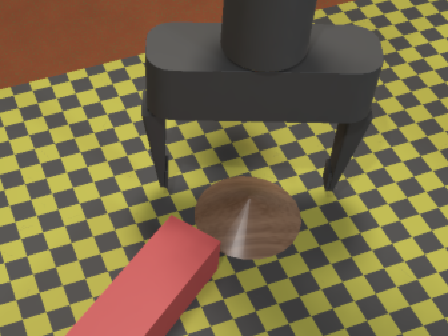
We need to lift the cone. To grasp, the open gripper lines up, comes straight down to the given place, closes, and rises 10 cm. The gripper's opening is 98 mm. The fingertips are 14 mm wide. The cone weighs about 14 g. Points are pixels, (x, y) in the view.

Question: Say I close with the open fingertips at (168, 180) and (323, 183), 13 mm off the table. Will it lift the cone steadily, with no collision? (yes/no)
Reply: no
